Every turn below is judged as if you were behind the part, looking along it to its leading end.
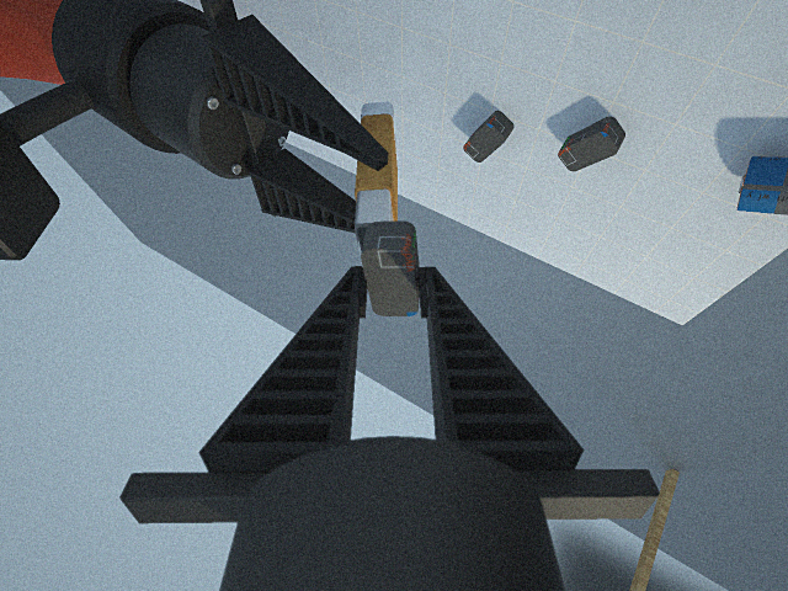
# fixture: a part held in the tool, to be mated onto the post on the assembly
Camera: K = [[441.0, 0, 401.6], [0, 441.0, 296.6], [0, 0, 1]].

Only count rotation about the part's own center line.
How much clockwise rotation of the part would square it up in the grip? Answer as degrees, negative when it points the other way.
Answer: 7
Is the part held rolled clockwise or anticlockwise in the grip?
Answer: anticlockwise
